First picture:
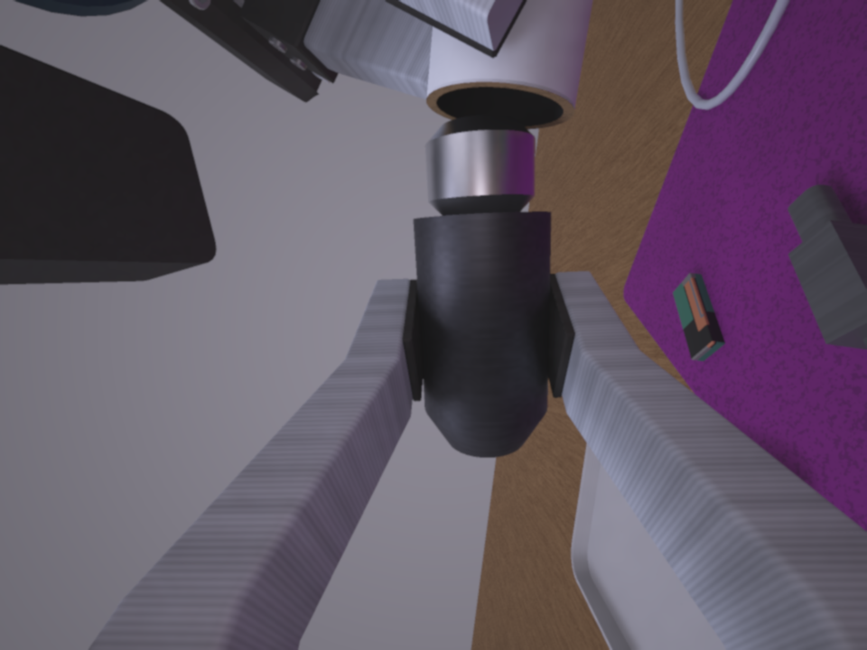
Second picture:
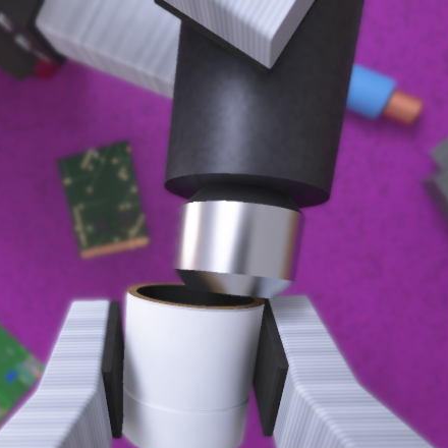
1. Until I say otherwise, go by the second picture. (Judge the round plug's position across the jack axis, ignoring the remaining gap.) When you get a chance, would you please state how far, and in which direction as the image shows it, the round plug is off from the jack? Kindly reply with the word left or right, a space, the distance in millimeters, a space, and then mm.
right 5.3 mm
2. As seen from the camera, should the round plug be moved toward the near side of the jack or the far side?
far
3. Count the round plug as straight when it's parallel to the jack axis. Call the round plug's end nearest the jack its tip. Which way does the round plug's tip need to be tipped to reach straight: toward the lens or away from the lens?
Away from the lens, by 8°.
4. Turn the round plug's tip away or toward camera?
away
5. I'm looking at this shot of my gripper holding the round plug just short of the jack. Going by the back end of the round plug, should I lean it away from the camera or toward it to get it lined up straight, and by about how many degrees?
Toward the camera, 8°
